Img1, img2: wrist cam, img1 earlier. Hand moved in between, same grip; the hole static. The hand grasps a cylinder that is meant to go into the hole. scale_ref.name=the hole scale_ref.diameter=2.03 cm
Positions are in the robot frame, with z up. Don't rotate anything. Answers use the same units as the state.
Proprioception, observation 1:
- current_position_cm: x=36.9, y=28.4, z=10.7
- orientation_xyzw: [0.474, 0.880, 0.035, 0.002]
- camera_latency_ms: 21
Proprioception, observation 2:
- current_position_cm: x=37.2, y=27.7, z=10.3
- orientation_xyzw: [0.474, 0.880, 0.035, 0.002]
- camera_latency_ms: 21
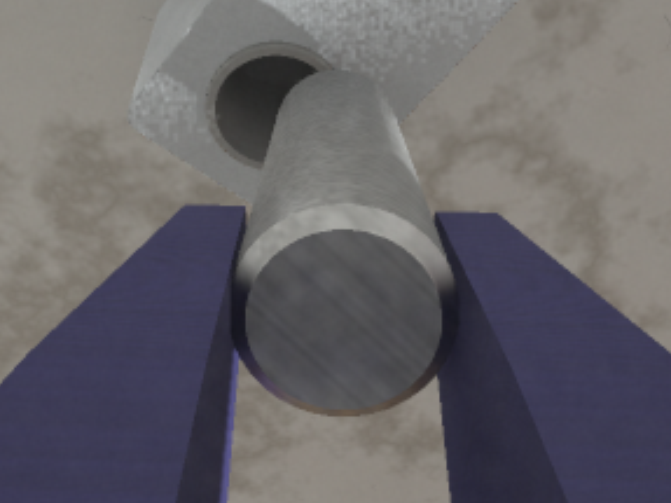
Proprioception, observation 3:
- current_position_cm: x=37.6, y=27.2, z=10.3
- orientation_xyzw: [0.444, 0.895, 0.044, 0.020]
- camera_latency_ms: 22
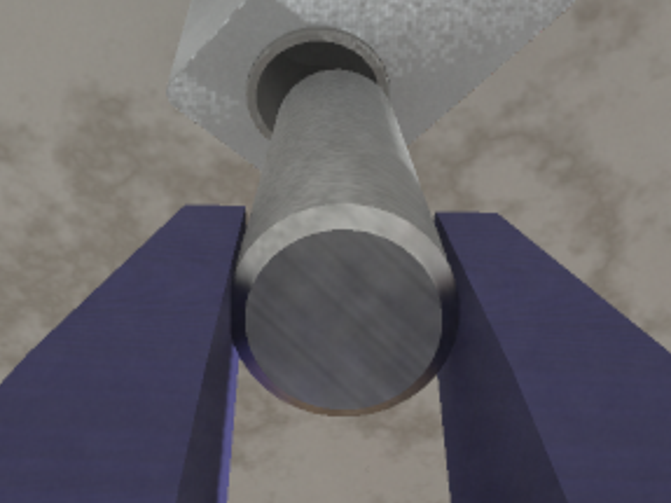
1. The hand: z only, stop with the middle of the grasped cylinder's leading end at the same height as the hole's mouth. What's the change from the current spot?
x=0.0, y=0.0, z=-0.7
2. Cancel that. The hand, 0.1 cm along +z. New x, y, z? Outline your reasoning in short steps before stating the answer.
Now at x=37.6, y=27.2, z=10.3
Move by x=0.0, y=0.0, z=0.1
x: 37.6 + 0.0 = 37.6
y: 27.2 + 0.0 = 27.2
z: 10.3 + 0.1 = 10.4
=> x=37.6, y=27.2, z=10.4
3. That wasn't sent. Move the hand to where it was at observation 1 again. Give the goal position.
x=36.9, y=28.4, z=10.7
